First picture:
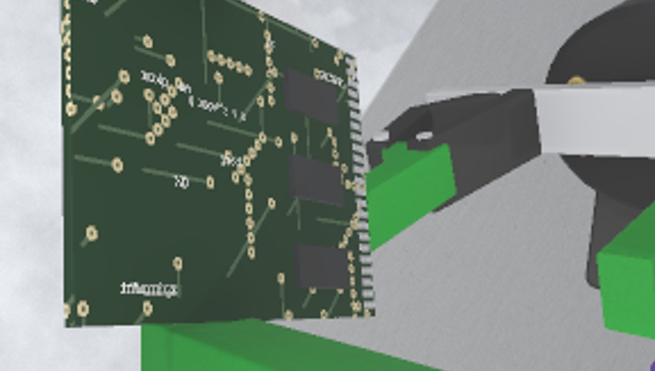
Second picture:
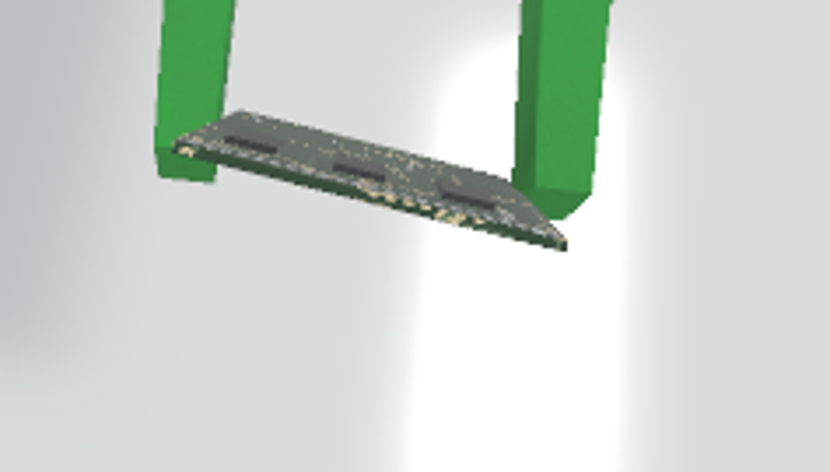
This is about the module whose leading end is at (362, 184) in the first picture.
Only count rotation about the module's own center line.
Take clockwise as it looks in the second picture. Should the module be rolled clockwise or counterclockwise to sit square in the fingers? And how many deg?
counterclockwise, 7.7°
